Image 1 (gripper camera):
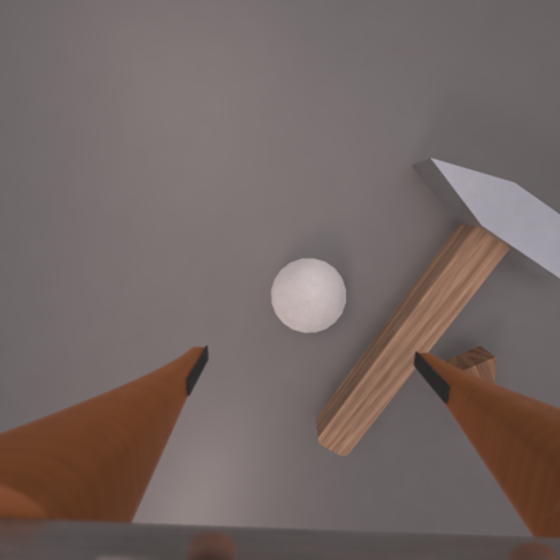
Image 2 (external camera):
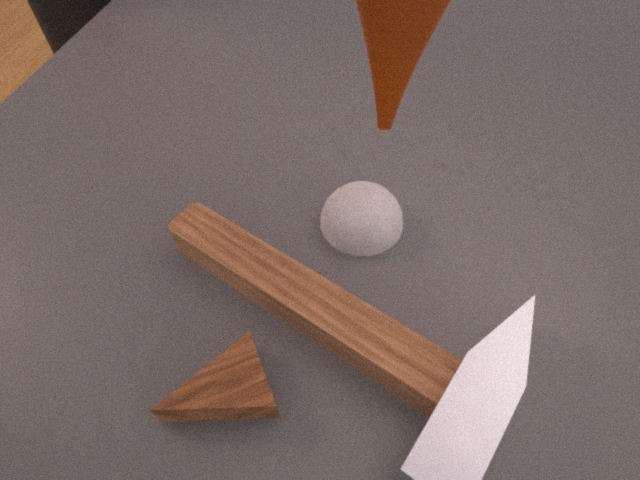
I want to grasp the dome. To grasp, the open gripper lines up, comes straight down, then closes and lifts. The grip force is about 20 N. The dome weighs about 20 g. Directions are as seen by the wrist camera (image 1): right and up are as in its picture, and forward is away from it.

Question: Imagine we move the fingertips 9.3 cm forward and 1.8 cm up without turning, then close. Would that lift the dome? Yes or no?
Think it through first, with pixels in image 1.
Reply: Open fingertips: [241, 292] and [353, 295]
Their height above the table: 0.7 cm
Way in: clear.
The fingers overlap it by 1.8 cm from their tips.
Width at the pads: 4.7 cm
Once gripped, the pads press on it about 20° from head-on.
Weight: about 20 g
Center of mass: [309, 299], 0.3 cm horizontally from the middle of where it's gripped
The pads can hold that.
Answer: Yes
